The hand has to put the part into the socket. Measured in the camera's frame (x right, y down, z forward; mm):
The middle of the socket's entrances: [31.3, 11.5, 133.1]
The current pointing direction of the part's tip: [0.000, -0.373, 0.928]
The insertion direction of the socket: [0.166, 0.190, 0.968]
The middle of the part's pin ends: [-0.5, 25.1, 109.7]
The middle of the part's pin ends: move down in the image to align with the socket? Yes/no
No
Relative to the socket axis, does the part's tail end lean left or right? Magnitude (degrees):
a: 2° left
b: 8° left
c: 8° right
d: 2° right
c
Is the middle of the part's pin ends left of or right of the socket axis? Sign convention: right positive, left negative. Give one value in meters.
-0.0280
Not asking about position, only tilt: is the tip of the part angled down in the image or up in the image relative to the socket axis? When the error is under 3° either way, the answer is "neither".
Up
